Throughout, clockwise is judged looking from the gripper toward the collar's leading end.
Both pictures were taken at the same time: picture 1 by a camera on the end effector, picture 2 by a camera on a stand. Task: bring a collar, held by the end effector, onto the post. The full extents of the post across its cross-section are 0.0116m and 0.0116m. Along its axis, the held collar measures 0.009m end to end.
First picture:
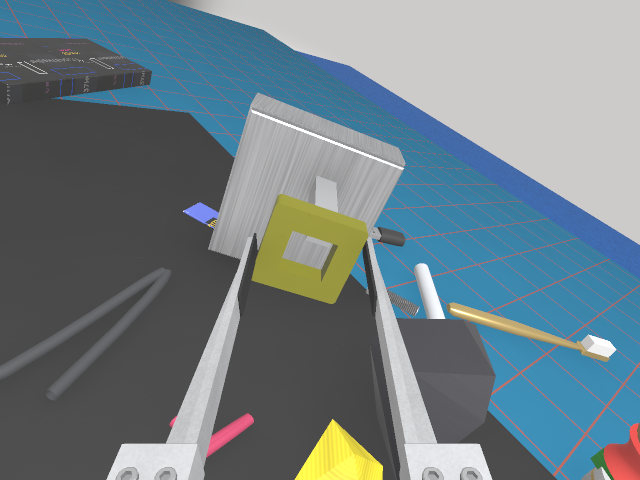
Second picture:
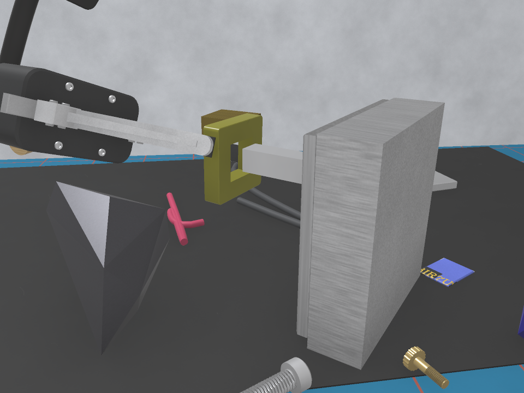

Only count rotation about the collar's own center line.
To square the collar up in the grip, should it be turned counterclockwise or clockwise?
Counterclockwise
